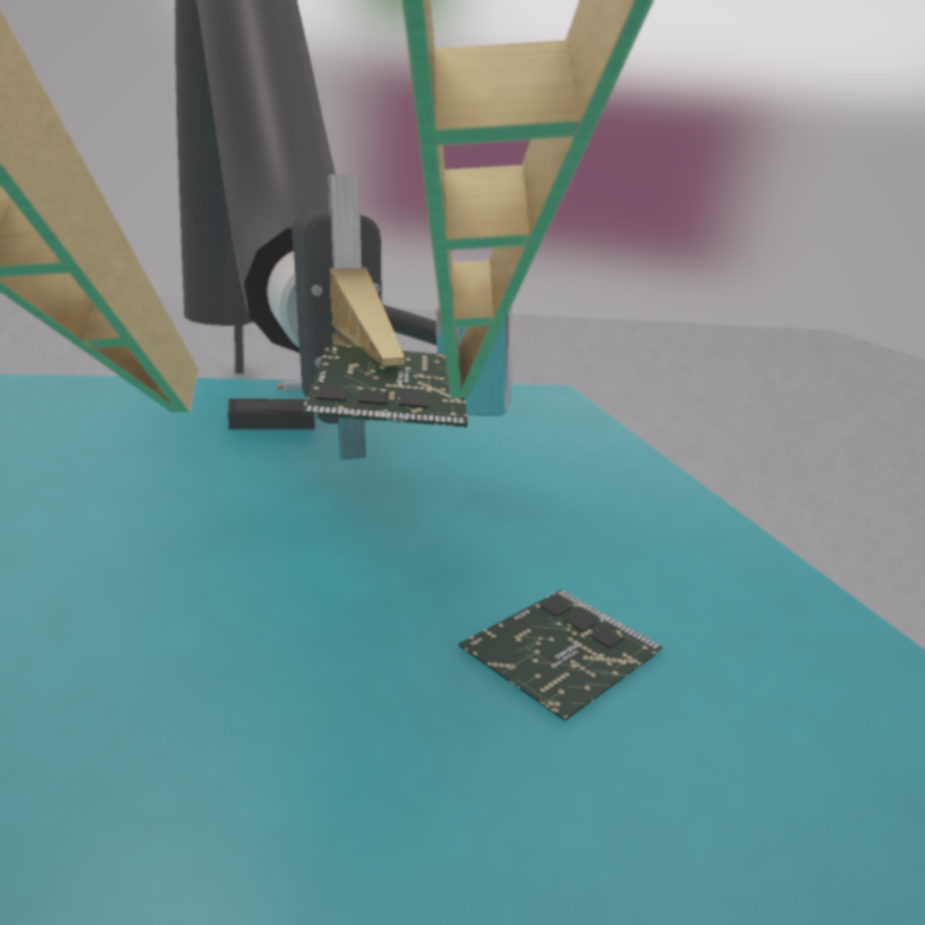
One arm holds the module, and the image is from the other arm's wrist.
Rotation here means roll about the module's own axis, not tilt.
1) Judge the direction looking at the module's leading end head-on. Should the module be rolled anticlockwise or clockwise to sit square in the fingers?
anticlockwise
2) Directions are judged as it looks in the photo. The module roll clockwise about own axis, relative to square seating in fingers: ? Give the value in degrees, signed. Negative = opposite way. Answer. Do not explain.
+4
